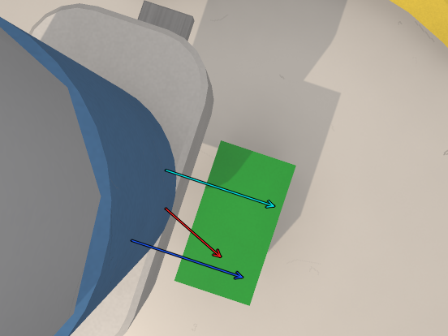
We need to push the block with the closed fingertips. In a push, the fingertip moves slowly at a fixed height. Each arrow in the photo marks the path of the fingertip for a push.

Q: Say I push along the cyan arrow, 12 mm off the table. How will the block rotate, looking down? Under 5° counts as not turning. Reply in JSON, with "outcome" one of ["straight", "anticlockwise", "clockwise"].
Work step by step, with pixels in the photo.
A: The push goes from (165, 170) to (273, 206).
In the photo, it goes mostly right.
The center of mass is at (235, 215).
The push's line passes above the center of mass.
Pushing right, above the center of mass, turns it clockwise.
Answer: {"outcome": "clockwise"}
